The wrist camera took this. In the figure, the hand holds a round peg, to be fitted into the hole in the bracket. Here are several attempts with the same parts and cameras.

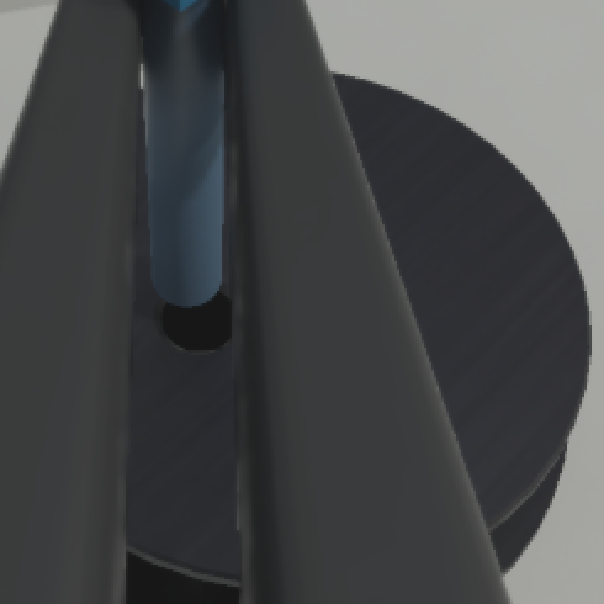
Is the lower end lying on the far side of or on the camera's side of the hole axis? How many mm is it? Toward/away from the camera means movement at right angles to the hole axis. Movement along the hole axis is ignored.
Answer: 2 mm to the far side
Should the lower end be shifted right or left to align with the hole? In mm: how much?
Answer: 1 mm right
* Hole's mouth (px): (199, 314)
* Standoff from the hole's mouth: 4 mm

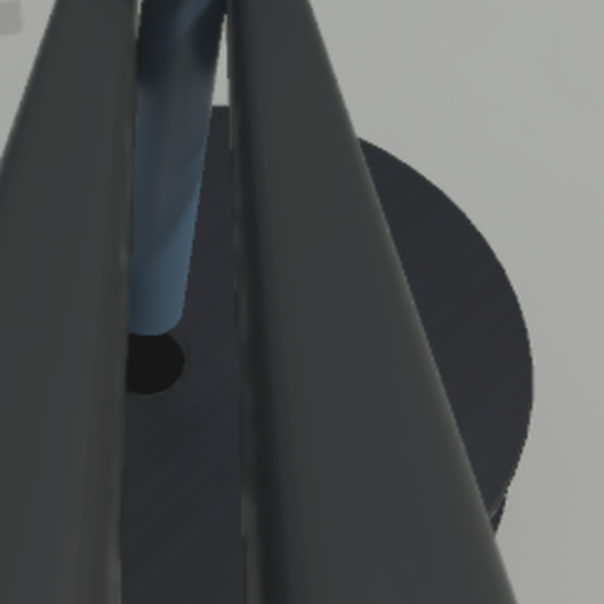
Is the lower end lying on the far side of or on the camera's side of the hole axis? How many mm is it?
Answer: 0 mm
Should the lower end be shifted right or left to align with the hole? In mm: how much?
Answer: 0 mm
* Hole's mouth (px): (146, 356)
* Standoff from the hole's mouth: 9 mm

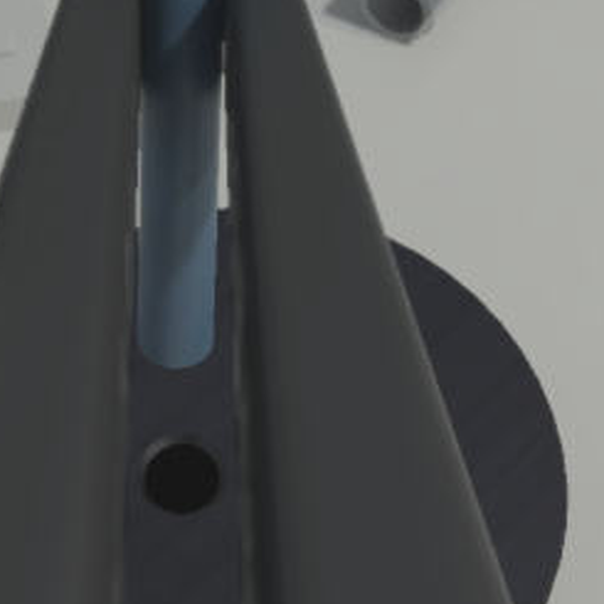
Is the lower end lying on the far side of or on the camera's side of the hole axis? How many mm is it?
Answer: 1 mm to the far side
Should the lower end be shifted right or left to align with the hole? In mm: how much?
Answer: 1 mm right
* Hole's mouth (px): (182, 474)
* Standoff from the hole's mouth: 23 mm

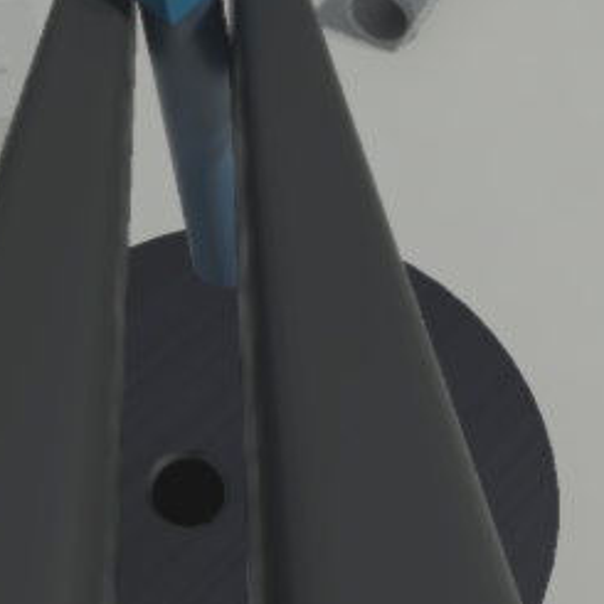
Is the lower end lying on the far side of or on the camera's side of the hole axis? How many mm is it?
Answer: 13 mm to the far side
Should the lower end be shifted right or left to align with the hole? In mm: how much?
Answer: 4 mm left
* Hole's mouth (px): (188, 488)
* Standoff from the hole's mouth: 28 mm

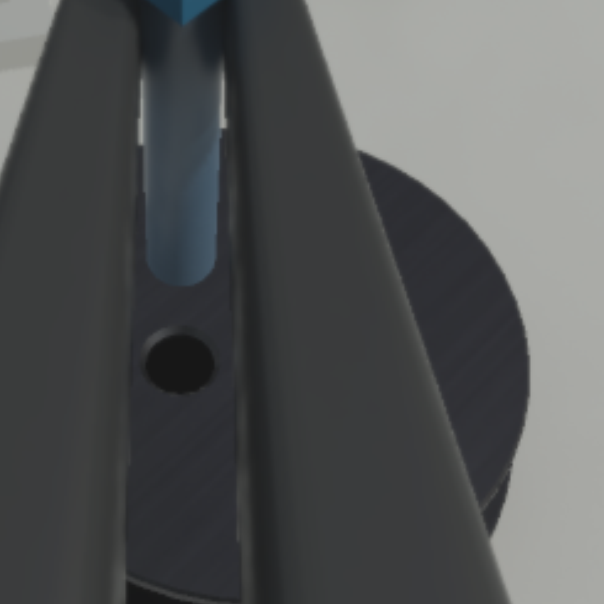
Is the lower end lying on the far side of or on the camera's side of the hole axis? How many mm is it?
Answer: 3 mm to the camera's side
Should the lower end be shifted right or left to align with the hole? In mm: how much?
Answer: 0 mm
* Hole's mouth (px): (179, 359)
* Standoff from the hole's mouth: 24 mm
